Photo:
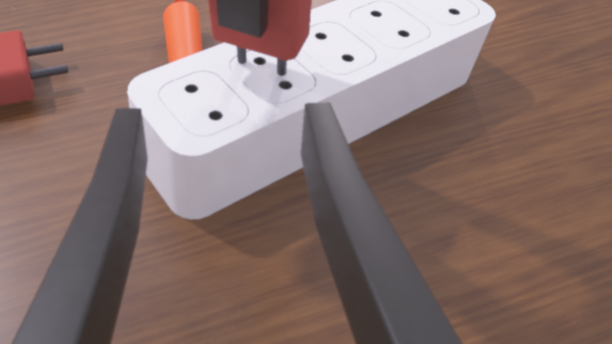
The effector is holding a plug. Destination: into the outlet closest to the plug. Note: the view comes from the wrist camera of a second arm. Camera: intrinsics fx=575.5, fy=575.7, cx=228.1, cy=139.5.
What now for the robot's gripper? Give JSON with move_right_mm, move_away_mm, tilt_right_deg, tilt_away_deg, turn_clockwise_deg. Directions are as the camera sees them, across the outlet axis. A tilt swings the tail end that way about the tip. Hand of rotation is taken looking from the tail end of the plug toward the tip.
{"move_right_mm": 4.8, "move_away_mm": -2.2, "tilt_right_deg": 5, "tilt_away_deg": 8, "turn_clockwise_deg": 31}
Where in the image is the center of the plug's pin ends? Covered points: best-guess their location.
[261, 67]
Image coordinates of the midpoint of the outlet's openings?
[272, 72]
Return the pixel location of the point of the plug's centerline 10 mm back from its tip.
[261, 51]
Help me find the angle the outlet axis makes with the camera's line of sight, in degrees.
50
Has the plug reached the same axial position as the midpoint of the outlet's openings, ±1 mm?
yes
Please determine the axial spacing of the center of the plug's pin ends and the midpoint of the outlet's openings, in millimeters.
0.8
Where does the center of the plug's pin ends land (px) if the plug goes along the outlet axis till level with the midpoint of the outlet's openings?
[261, 68]
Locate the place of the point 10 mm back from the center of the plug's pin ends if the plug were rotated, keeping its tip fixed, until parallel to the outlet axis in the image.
[263, 49]
